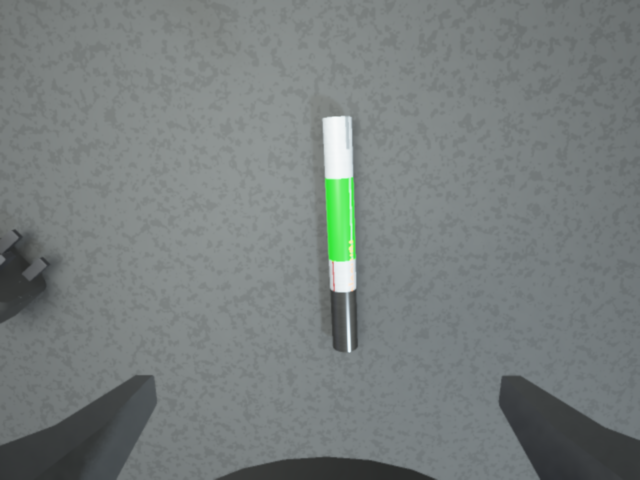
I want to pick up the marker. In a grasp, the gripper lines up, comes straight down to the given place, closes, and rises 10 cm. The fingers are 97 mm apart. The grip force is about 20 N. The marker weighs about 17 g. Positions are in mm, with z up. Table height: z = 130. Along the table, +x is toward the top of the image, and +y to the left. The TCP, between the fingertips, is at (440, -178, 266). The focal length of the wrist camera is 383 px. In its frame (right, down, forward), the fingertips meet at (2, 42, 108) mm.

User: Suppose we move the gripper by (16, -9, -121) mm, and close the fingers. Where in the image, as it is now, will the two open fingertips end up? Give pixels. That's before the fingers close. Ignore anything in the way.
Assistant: (258, 236) and (426, 235)

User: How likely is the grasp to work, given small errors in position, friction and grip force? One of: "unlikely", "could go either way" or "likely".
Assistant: unlikely

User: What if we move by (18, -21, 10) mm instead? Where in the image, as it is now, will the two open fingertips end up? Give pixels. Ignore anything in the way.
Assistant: (214, 349) and (613, 349)
